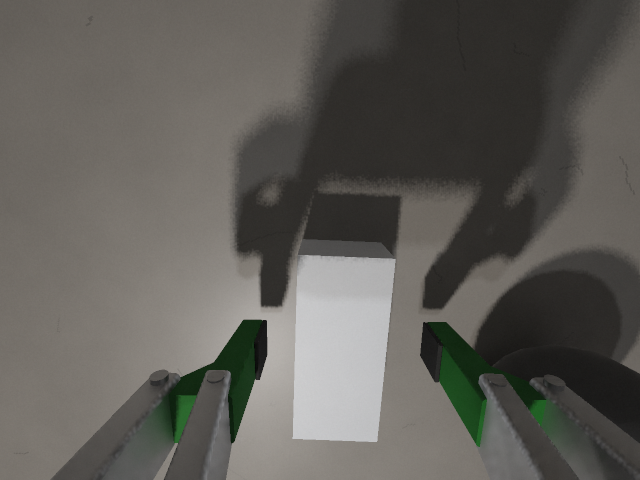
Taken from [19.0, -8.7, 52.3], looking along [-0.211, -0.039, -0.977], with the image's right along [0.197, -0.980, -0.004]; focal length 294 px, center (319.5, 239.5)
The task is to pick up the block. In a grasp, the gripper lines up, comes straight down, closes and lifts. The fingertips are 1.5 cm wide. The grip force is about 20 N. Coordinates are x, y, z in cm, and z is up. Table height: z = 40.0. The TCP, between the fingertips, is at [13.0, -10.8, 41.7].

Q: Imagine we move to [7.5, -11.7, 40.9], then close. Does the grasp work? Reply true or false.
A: false

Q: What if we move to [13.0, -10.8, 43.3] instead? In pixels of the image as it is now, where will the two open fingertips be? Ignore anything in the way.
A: [259, 362] and [436, 364]
